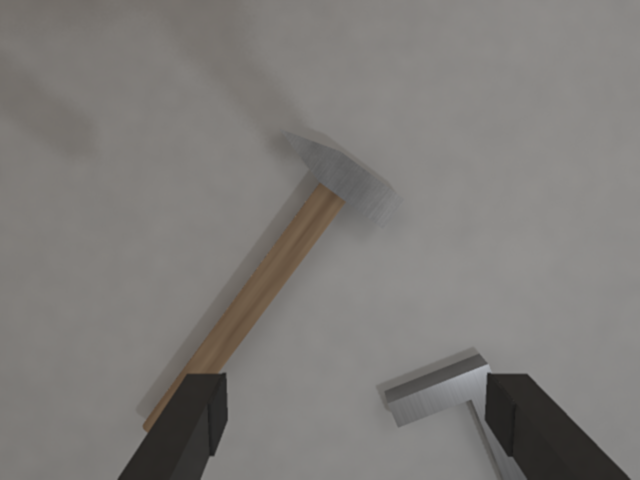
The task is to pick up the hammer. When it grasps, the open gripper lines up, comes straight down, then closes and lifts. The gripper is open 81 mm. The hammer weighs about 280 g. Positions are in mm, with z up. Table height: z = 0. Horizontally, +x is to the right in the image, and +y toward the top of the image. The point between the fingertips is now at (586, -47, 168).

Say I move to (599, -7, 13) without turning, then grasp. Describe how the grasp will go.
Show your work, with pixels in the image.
Open fingertips: (295, 218) and (426, 217)
Their height above the table: 13 mm
Way in: a finger hits the hammer at (294, 224).
Answer: A finger hits the hammer on the way in.

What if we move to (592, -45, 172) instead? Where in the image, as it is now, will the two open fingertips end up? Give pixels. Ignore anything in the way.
(240, 398) and (507, 398)

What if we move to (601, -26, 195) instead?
(262, 369) and (585, 369)
